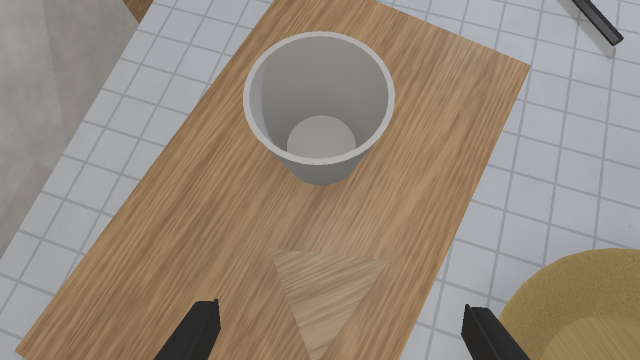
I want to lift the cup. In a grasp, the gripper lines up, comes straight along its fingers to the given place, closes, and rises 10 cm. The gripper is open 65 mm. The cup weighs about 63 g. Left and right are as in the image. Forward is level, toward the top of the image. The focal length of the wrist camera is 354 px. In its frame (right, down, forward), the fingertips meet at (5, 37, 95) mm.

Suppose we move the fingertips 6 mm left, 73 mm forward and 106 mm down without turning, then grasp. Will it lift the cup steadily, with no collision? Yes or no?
No
